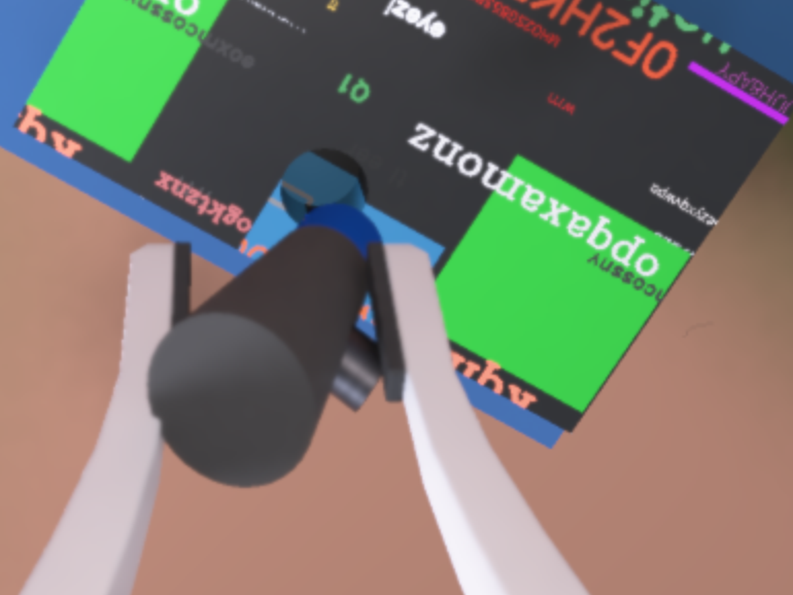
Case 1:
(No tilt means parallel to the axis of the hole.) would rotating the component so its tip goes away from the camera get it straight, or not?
no

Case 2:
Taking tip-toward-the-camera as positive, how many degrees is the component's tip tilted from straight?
-9 degrees

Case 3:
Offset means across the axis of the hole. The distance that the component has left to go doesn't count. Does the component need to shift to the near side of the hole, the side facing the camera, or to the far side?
far

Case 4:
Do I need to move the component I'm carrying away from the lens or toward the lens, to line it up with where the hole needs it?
I need to move it away from the lens.

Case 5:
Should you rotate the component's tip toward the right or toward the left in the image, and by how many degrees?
Toward the left, 19°

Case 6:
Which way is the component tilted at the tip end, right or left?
Right
